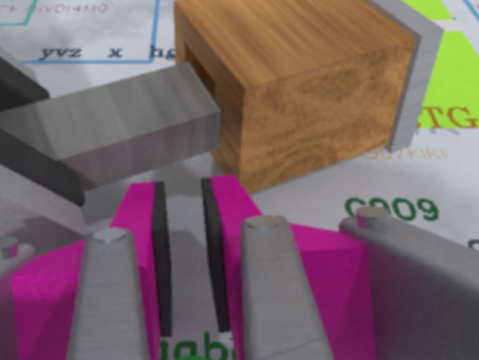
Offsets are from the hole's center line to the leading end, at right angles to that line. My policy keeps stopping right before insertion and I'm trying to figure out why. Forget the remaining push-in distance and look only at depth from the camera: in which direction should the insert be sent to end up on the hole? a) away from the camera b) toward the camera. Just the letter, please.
a
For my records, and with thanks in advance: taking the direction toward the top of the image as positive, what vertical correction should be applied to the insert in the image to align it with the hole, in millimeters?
+5.4 mm
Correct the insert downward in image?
No
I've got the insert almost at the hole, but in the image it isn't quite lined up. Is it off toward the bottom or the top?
bottom
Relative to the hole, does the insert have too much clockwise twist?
Yes.
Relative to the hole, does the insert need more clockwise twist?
No.
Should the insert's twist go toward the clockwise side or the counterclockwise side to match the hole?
counterclockwise
